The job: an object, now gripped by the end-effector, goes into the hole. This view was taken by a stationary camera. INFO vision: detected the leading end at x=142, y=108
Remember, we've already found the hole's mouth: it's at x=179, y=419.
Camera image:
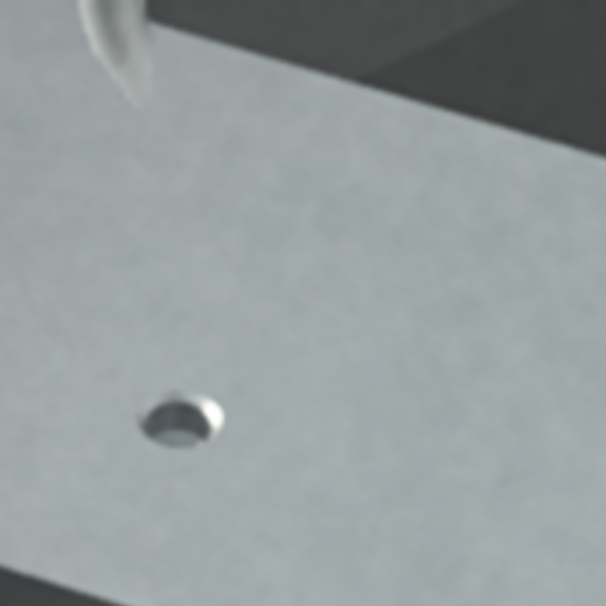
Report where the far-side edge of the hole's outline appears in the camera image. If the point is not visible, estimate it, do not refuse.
x=179, y=395
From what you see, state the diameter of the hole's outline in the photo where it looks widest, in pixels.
69 px
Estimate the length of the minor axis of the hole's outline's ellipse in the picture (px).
48 px
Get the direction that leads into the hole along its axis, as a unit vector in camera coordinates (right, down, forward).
[-0.06, 0.63, 0.77]
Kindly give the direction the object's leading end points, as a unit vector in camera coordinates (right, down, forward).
[0.19, 0.61, 0.77]
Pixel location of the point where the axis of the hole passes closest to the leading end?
x=190, y=154
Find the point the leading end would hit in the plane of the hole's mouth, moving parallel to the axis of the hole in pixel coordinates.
x=133, y=375
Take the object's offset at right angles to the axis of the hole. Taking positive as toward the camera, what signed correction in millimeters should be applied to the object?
+4 mm
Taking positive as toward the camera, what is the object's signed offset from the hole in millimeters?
-4 mm
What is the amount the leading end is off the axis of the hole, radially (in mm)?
5 mm
